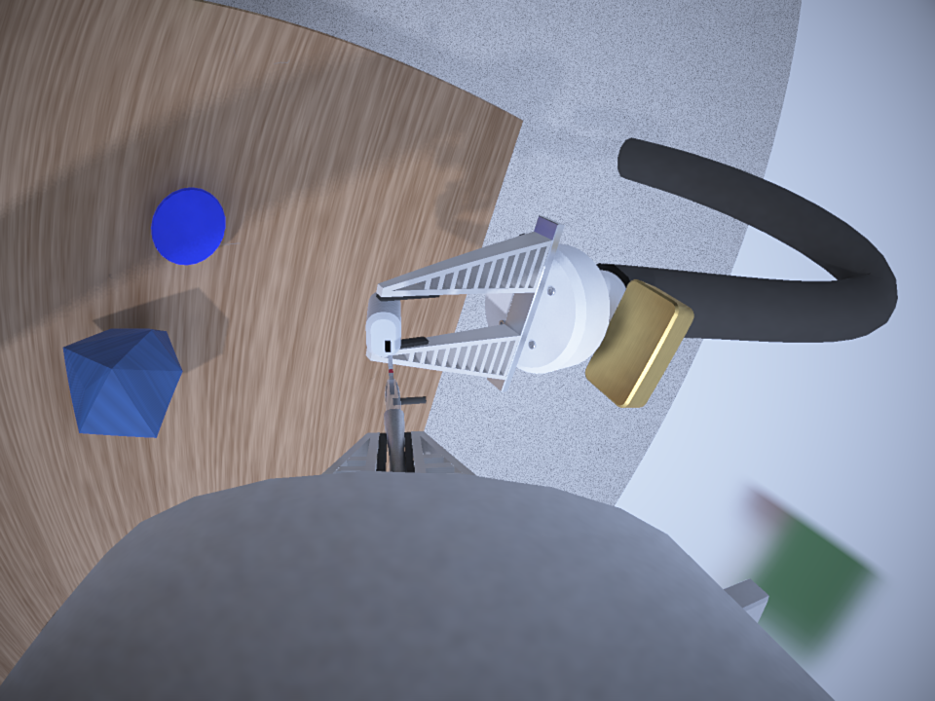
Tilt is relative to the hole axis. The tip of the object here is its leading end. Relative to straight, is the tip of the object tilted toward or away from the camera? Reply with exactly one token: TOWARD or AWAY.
AWAY
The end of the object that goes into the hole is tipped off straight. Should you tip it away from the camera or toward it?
toward
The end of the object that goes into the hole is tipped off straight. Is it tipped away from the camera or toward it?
away
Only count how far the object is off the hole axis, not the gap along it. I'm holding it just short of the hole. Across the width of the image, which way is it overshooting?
To the right.
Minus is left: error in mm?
1 mm
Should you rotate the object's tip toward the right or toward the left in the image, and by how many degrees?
Toward the right, 2°
